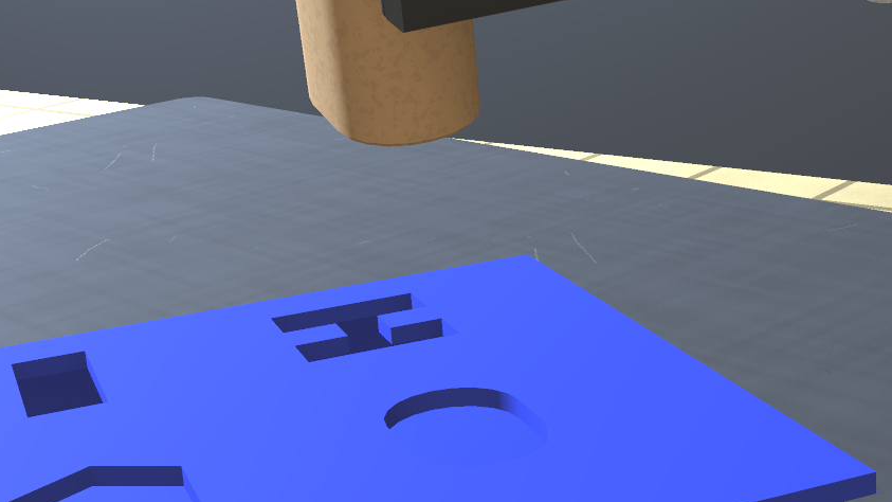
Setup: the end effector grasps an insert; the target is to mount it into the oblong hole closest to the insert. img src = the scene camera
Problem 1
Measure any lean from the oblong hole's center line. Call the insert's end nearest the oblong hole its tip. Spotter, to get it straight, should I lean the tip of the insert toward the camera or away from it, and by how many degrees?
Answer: Toward the camera, 12°

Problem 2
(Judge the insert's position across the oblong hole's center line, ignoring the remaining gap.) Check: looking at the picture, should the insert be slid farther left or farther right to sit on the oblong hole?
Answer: Farther right

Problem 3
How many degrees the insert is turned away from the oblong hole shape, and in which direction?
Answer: 2° counterclockwise

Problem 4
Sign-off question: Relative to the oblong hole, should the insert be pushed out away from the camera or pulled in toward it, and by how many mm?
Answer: Out away from the camera, 1 mm
